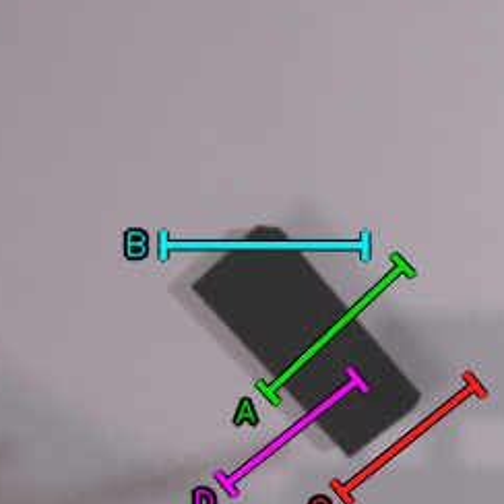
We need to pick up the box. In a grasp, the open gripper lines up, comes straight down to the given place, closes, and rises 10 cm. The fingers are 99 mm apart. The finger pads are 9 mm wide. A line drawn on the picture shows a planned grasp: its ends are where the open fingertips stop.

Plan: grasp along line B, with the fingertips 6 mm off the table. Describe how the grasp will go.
It slips out as the fingers close.
